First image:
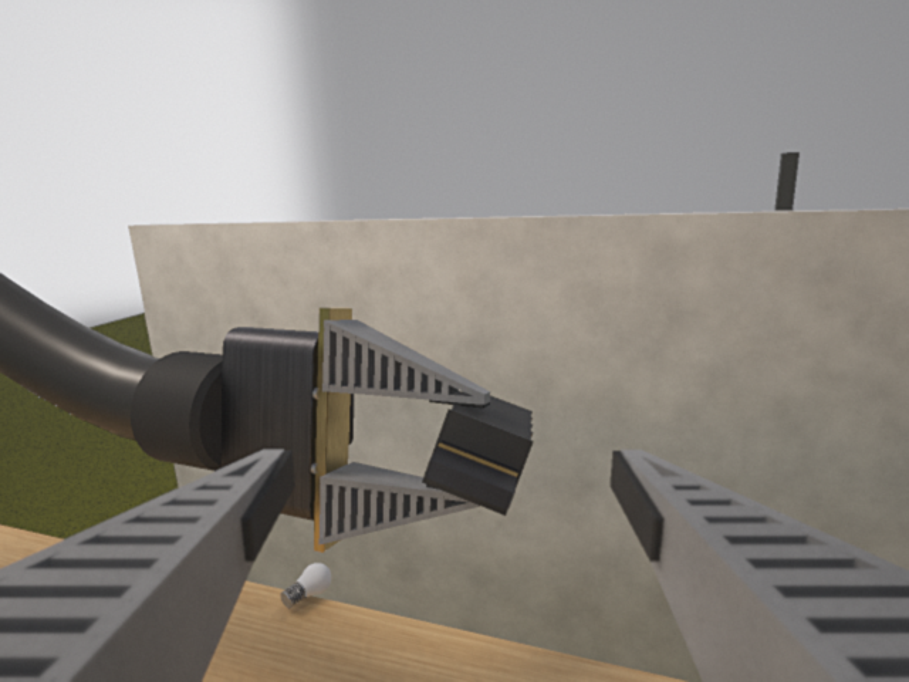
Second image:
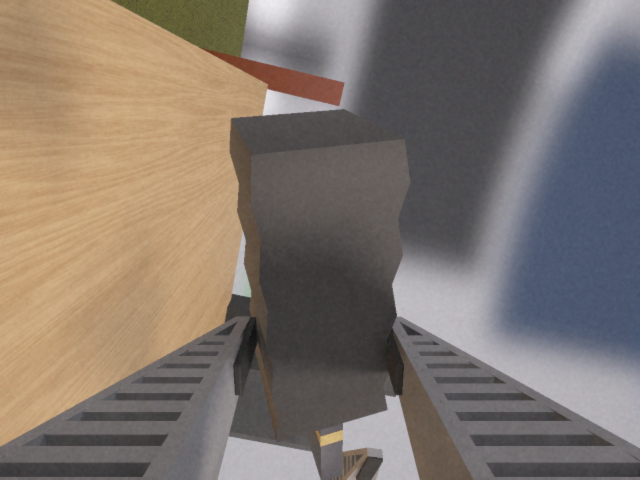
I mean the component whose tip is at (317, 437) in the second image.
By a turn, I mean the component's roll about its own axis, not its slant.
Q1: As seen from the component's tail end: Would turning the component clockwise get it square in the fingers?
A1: Yes
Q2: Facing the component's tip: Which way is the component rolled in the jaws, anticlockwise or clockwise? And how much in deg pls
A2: 17° clockwise
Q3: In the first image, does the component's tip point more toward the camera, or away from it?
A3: Toward
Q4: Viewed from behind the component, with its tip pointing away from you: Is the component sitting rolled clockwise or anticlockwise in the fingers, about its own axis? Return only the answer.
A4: Anticlockwise
